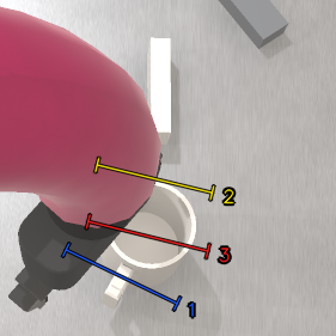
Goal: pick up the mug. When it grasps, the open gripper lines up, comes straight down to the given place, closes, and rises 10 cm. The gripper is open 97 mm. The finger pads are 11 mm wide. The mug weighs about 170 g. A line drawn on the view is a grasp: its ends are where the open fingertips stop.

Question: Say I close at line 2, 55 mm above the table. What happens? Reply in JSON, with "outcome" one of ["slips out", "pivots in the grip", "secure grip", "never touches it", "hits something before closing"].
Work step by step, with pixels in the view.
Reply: Open fingertips: (97, 164) and (212, 192)
Way in: clear.
Between the pads: nothing. They close 5 mm to the side of it.
Answer: {"outcome": "never touches it"}
